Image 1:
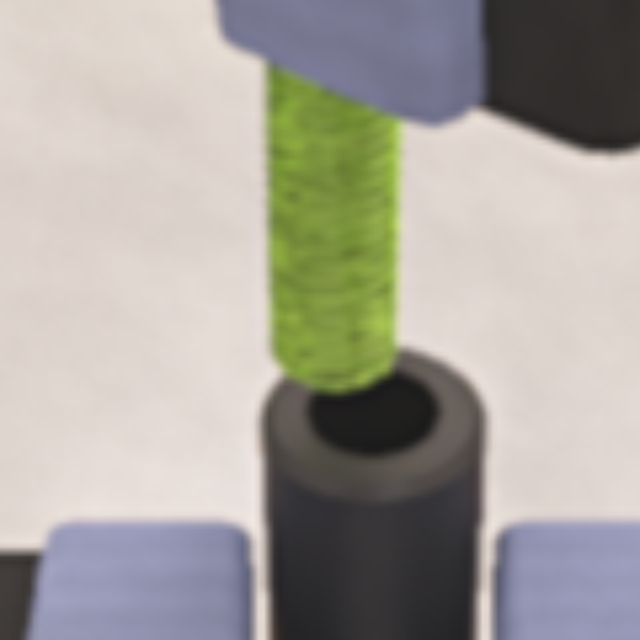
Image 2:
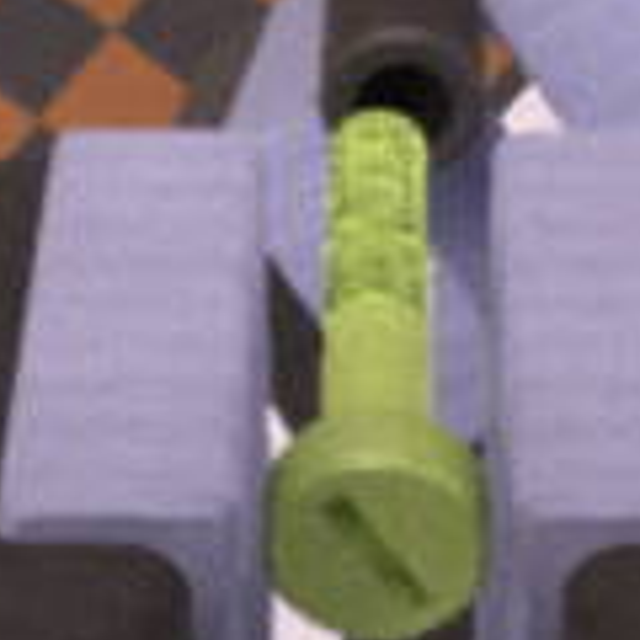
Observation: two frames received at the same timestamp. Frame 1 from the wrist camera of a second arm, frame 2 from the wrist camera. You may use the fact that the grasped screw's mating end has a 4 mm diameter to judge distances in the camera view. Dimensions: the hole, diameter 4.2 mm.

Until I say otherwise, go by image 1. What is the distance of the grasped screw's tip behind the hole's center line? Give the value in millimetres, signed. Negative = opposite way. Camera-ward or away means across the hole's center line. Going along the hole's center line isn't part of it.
0
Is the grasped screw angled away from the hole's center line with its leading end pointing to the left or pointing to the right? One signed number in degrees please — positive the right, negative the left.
-0.7
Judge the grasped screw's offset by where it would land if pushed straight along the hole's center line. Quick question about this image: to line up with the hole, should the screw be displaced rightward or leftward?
It should be displaced rightward.
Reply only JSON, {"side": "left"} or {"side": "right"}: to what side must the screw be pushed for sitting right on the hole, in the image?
{"side": "right"}
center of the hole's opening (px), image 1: [373, 410]
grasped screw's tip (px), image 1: [332, 348]
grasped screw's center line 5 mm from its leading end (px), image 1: [333, 218]
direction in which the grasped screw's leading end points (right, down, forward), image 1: [-0.01, 0.71, 0.71]
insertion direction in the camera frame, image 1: [0.00, 0.70, 0.71]
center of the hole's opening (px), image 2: [403, 107]
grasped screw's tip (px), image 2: [378, 151]
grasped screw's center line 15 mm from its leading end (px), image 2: [377, 347]
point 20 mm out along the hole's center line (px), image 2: [402, 373]
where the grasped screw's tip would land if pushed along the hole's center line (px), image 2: [378, 121]
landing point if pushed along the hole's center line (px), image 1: [333, 410]
